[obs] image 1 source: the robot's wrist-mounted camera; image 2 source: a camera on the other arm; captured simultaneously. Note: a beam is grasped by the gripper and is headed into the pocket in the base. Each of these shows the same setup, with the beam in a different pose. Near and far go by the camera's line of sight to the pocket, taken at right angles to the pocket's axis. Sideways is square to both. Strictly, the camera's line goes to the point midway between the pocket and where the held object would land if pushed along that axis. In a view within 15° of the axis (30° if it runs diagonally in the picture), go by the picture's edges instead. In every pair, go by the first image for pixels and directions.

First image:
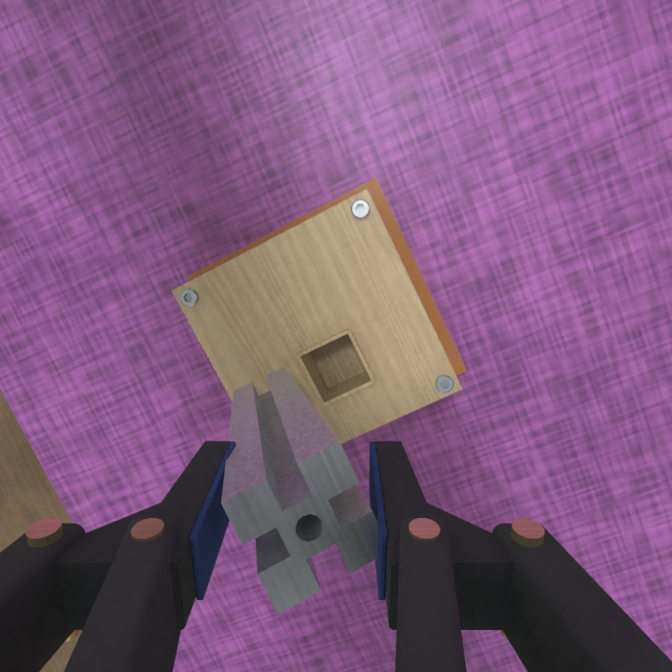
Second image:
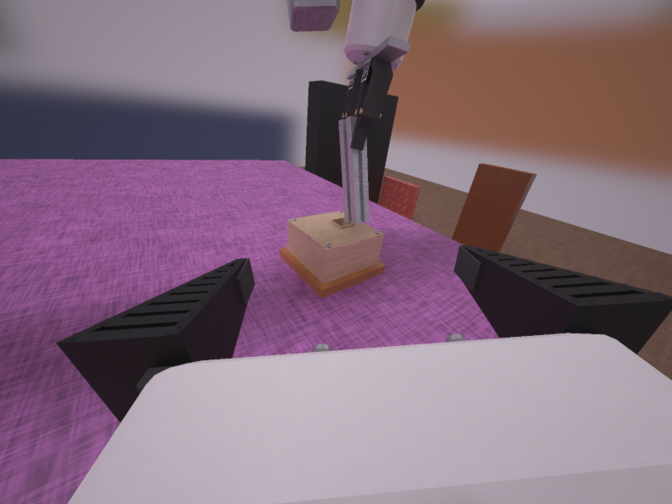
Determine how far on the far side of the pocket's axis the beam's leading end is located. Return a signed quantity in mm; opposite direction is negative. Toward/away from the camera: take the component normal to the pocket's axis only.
20.1
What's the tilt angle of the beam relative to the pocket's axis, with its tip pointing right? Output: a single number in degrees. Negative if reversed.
-10
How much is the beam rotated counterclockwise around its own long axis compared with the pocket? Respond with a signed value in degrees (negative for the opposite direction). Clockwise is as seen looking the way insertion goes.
-2
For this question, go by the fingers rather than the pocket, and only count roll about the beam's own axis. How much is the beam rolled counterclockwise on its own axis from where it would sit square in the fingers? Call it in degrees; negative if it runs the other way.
25
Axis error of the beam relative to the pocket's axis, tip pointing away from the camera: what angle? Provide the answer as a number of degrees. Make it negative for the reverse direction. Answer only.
13
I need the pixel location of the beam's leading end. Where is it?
x=270, y=403
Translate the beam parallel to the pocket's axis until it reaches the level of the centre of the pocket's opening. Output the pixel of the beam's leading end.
x=276, y=394
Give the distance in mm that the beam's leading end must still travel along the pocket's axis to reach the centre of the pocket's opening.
10.4 mm

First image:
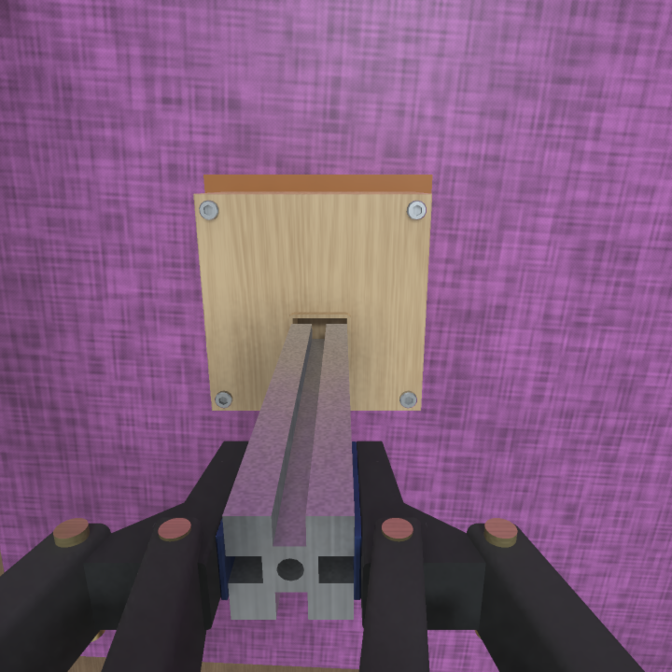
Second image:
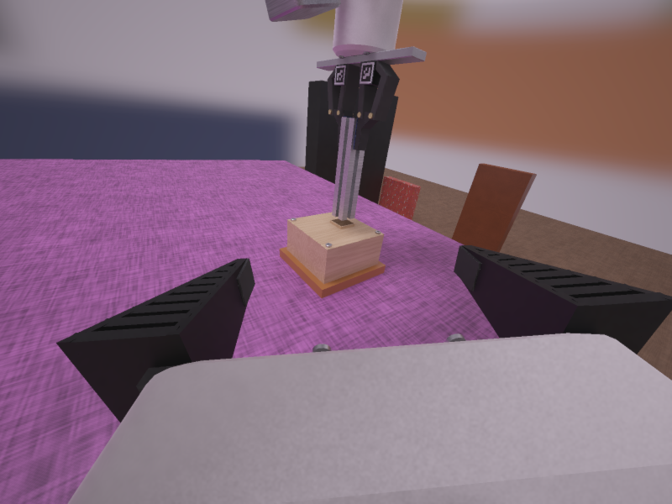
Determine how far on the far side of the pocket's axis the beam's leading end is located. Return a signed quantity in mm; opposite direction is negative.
0.0
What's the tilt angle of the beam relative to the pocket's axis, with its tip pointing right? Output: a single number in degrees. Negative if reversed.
0
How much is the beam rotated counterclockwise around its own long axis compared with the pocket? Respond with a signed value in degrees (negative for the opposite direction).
0
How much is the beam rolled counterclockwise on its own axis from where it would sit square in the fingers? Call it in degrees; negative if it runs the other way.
0
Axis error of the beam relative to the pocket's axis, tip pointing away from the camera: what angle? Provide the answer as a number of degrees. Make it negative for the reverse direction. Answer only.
0
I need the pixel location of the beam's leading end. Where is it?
x=319, y=350
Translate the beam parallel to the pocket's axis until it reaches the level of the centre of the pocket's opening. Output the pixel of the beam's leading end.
x=320, y=344
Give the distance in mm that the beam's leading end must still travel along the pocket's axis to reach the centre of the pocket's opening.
7.0 mm

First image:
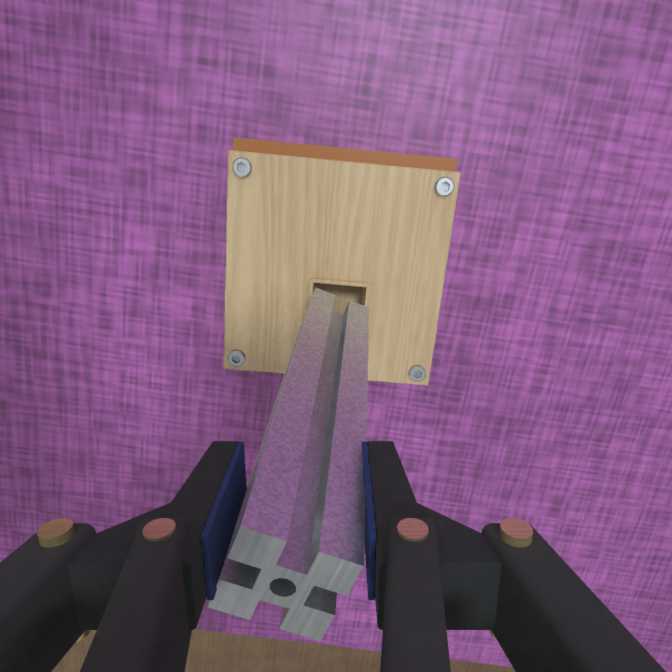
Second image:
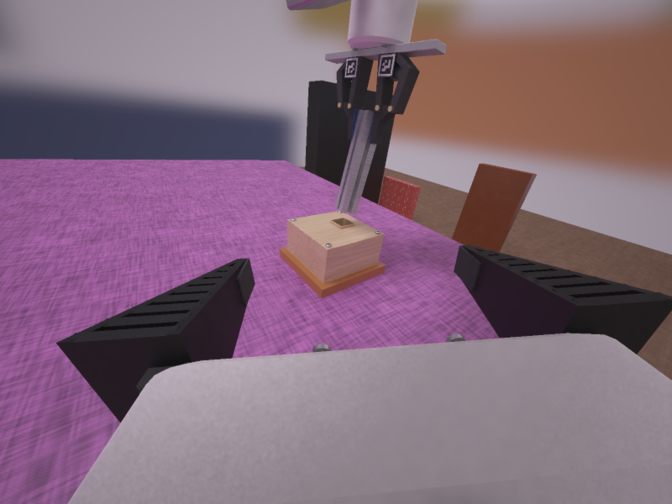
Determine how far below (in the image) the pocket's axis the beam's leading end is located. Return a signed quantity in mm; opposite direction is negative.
0.3
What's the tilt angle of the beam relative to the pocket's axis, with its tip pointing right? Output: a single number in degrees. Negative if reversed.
3
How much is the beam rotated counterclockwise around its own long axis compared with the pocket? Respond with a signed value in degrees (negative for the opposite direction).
-16
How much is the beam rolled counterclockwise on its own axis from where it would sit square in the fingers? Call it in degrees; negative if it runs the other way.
-21
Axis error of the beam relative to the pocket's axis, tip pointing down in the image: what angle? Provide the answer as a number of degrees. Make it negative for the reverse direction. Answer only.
-8
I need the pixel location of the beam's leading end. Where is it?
x=332, y=322
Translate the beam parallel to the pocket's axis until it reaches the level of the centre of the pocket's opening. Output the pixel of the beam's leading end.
x=333, y=311
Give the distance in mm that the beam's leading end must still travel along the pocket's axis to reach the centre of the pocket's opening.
15.2 mm

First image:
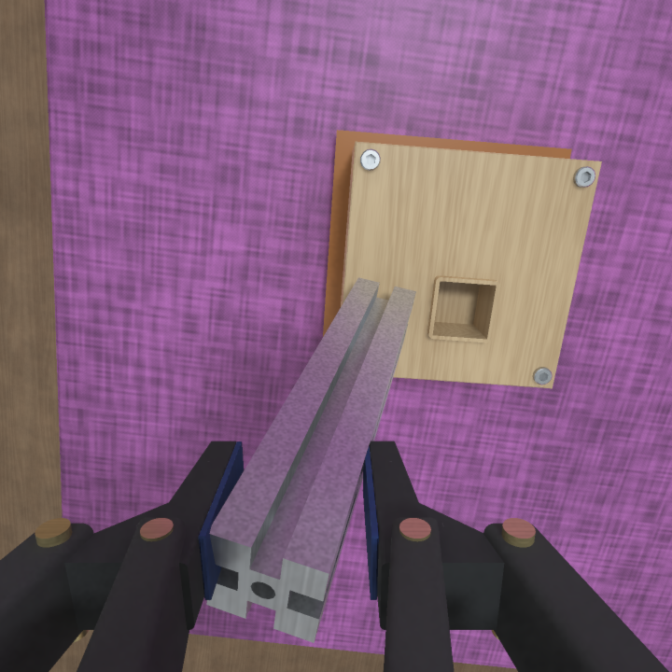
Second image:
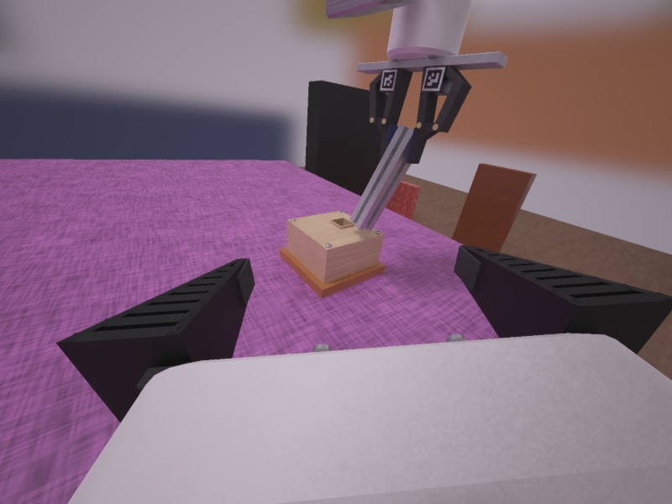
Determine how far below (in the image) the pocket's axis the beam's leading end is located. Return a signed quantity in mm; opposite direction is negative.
-2.2
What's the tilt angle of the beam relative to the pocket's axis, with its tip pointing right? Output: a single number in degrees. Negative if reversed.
15
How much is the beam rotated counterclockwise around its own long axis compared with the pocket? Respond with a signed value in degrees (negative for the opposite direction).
-6
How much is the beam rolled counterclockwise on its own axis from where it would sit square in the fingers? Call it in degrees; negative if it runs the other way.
-8
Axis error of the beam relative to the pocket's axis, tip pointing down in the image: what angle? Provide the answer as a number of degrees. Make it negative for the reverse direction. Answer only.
-12
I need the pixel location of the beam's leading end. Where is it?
x=381, y=310
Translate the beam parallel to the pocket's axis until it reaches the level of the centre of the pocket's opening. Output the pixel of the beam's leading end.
x=379, y=304
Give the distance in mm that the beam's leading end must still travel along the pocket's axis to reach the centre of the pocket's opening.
8.0 mm
